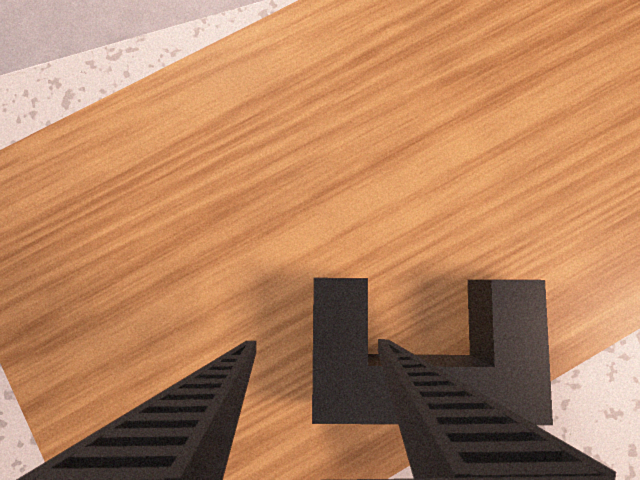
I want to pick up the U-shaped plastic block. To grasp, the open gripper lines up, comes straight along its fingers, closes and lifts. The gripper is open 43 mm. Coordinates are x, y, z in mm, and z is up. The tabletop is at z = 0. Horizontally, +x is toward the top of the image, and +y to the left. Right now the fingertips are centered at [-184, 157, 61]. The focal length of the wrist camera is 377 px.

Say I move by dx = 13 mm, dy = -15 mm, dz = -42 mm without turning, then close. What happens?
It's held firmly, and lifts cleanly.

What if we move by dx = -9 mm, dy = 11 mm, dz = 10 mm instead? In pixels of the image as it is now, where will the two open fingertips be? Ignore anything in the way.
[216, 380] and [348, 379]

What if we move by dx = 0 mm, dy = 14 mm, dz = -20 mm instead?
[230, 336] and [336, 335]

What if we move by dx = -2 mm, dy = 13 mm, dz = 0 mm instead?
[218, 351] and [340, 349]
